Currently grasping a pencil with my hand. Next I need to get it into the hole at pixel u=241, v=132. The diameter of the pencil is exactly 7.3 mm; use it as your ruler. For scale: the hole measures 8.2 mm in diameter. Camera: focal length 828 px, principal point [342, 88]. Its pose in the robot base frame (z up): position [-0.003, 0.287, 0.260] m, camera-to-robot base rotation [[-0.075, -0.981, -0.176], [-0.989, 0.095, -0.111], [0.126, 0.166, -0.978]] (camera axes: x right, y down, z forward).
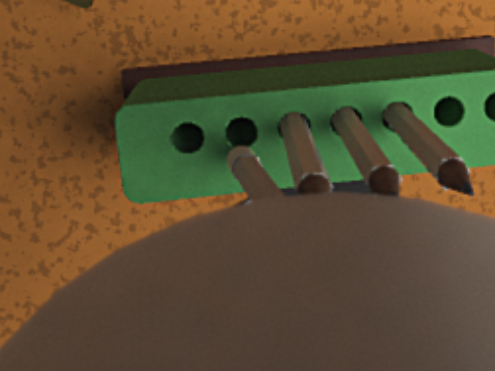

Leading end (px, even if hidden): [240, 159]
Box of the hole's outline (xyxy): [225, 117, 257, 148]
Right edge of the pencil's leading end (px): [250, 158]
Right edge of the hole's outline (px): [257, 132]
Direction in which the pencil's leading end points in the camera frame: [-0.28, -0.15, 0.95]
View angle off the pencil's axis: 16.3 degrees
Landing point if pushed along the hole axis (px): [240, 152]
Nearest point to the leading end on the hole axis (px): [241, 139]
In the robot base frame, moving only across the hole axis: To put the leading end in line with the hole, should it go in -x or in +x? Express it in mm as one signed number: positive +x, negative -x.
5.1
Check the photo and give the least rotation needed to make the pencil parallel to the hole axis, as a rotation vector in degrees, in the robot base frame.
[-9, 0, 0]
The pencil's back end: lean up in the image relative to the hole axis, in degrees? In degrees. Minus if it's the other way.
0.6
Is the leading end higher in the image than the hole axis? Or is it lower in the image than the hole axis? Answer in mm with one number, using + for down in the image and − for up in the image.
5.2
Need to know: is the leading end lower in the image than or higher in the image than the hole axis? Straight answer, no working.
Lower
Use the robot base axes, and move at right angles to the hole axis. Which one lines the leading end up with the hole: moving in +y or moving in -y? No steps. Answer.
-y
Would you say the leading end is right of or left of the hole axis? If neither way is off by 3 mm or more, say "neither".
neither
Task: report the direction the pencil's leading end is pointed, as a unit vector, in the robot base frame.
[0.00, 0.15, -0.99]
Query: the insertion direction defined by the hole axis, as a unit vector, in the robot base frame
[0.00, 0.00, -1.00]
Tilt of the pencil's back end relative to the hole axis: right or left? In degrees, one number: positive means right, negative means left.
8.8
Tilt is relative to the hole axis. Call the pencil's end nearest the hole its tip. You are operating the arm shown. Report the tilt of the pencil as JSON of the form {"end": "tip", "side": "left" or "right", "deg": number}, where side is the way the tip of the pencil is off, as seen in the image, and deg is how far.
{"end": "tip", "side": "left", "deg": 8.8}
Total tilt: 8.9 degrees
